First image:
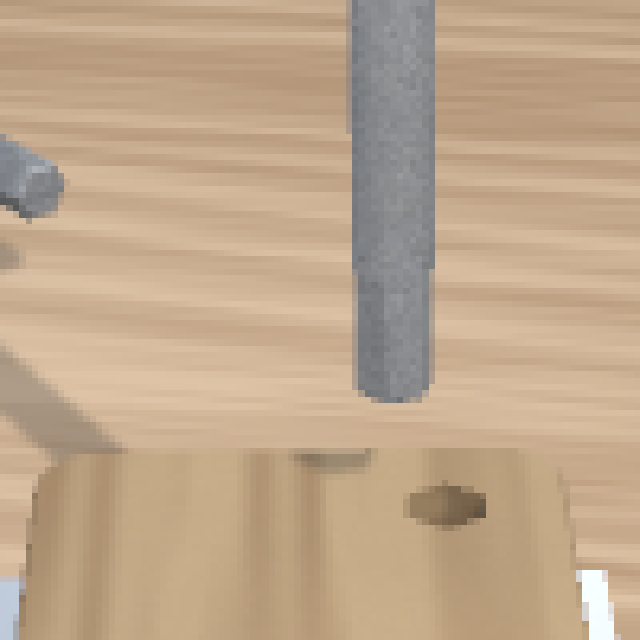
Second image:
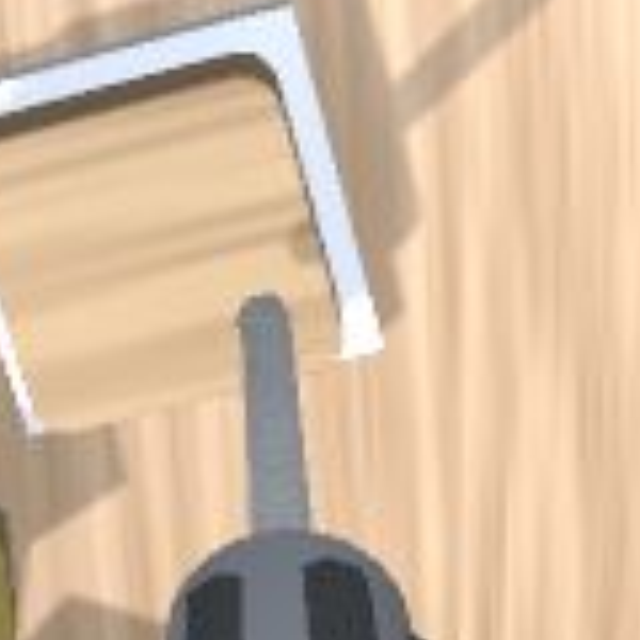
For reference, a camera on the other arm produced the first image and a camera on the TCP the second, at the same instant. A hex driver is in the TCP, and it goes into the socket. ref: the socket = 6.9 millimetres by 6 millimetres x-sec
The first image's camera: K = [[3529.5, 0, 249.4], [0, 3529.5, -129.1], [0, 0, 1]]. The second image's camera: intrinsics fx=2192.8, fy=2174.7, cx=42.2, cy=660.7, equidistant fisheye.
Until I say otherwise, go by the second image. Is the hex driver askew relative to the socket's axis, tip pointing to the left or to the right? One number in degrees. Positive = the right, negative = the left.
0
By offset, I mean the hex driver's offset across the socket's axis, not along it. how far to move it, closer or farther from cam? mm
farther, 4.0 mm
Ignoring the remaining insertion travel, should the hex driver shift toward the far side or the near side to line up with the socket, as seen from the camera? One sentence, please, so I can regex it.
It should shift toward the far side.
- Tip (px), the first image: (393, 388)
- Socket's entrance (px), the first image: (446, 506)
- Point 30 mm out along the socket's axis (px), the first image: (445, 137)
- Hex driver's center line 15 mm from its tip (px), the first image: (392, 204)
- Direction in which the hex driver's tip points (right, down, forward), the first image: [0.02, 0.95, 0.32]
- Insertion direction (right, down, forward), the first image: [0.02, 0.95, 0.32]
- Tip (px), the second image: (265, 313)
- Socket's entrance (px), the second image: (262, 317)
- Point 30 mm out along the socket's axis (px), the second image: (269, 408)
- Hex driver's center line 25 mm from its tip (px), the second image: (270, 391)
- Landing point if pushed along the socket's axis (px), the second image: (263, 288)
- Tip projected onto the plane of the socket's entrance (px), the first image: (394, 500)
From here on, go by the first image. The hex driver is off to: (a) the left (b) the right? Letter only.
a
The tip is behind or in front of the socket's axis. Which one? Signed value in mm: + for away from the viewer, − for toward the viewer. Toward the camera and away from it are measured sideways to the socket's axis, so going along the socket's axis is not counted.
0.9
